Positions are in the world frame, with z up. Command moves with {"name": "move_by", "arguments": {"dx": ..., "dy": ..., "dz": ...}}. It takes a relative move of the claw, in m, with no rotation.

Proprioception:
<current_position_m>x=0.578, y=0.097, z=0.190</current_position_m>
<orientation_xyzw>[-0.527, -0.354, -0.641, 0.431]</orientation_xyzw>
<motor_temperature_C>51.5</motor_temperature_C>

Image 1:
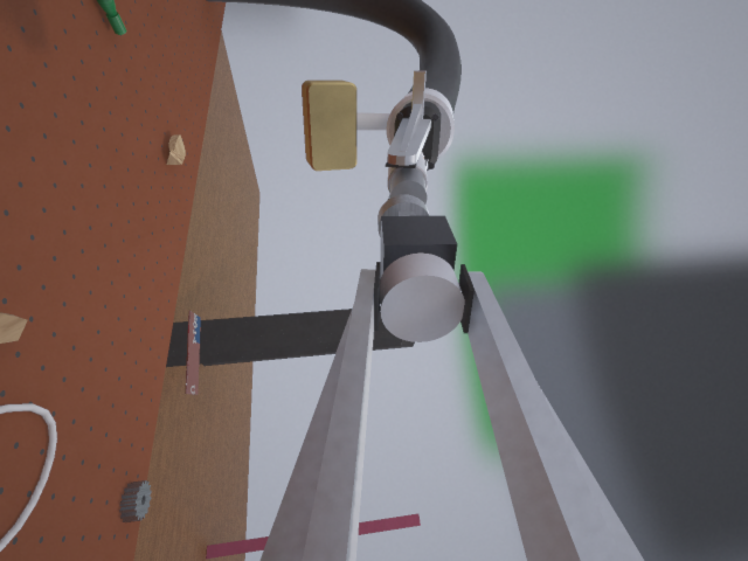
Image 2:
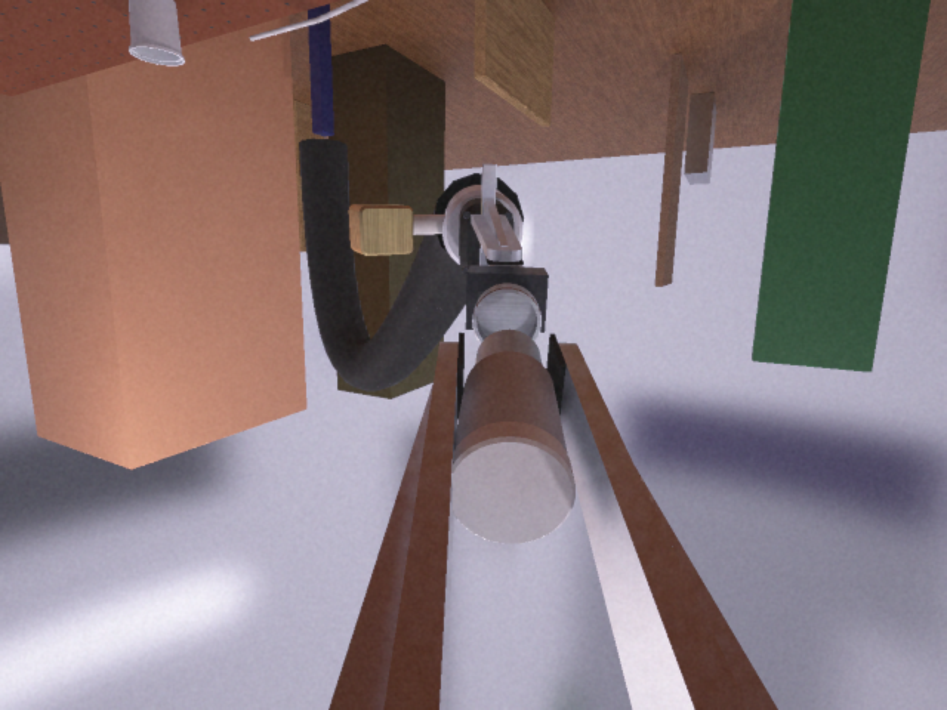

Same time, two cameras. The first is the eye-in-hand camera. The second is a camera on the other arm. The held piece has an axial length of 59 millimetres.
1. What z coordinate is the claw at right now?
0.190 m
